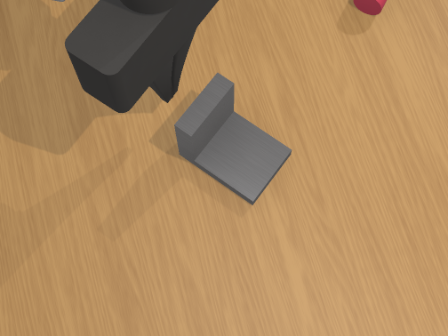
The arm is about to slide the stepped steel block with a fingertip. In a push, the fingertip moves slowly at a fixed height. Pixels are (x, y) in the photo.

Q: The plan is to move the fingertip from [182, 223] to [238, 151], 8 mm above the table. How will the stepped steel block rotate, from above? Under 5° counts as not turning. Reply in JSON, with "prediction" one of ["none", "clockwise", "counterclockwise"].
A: {"prediction": "counterclockwise"}
